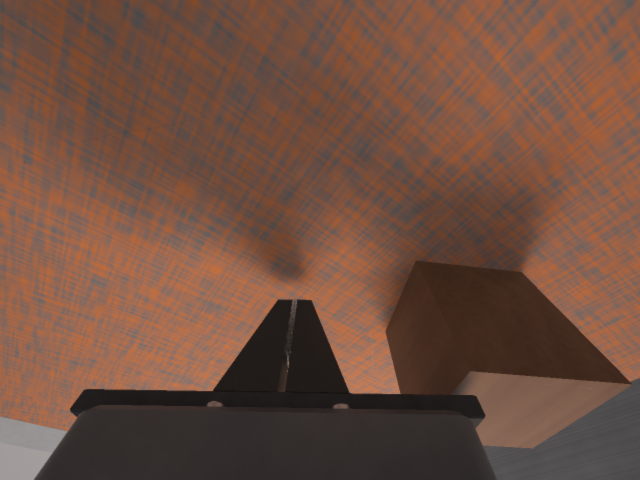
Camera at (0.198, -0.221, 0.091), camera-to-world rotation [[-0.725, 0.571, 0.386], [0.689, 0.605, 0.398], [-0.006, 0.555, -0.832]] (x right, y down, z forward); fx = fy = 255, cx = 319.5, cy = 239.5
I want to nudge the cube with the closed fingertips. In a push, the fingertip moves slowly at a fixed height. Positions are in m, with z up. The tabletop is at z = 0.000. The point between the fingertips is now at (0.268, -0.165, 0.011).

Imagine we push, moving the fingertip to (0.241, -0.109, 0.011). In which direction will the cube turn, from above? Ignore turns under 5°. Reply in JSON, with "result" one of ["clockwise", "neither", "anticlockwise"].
{"result": "anticlockwise"}
